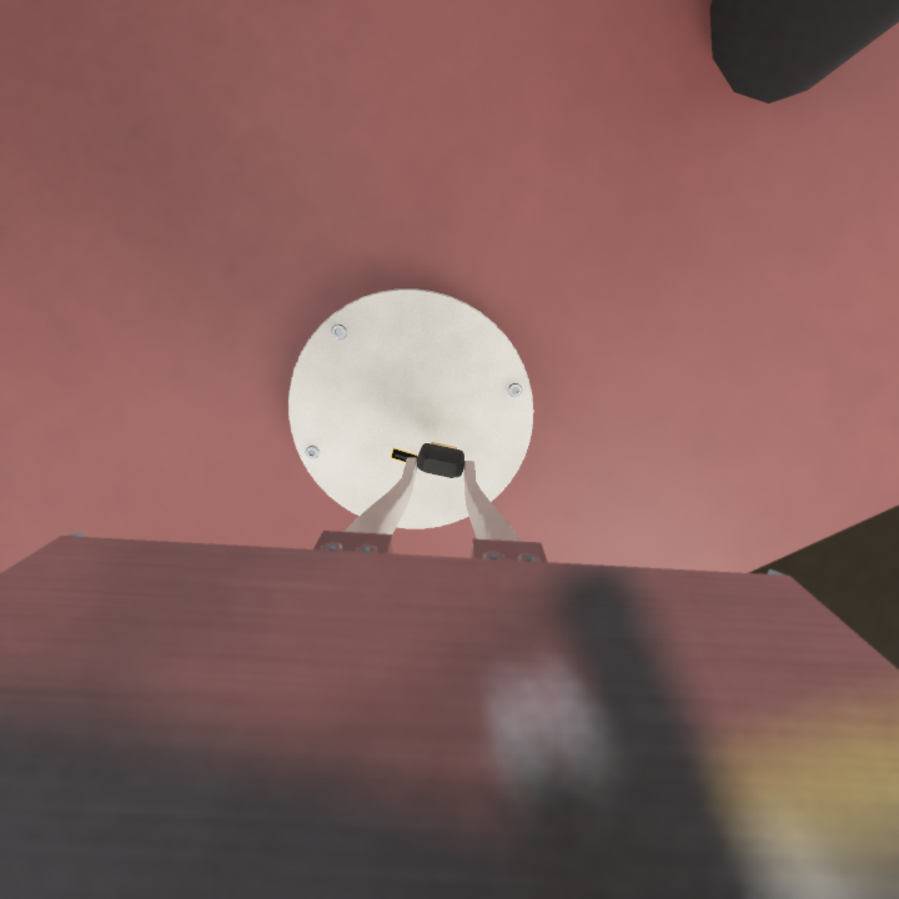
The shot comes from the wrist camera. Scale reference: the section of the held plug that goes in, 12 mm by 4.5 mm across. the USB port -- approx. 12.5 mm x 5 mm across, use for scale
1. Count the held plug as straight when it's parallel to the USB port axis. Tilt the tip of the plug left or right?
Left
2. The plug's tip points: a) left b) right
b
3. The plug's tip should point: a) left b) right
a
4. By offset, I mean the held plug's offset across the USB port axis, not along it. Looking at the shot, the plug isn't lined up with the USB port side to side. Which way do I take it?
Left
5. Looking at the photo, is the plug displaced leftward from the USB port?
No
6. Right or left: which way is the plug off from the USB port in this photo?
It's off to the right.
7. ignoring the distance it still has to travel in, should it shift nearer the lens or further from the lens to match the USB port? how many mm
further from the lens, 10.5 mm
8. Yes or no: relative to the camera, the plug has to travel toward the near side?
No
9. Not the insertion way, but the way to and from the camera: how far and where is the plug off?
10.5 mm too close to the camera
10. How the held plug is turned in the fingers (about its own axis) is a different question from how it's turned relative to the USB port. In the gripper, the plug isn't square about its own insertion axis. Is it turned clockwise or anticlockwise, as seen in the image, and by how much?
clockwise, 9°
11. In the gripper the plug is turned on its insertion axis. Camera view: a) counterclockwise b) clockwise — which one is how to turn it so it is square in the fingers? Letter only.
a
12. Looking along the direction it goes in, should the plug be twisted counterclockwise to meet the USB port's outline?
No.
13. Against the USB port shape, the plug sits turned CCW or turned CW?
CCW
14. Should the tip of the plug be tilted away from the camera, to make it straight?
No
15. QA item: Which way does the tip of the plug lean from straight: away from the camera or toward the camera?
The tip leans 3° away from the camera.
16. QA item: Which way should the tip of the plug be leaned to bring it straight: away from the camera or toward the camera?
The tip should be leaned 3° toward the camera.
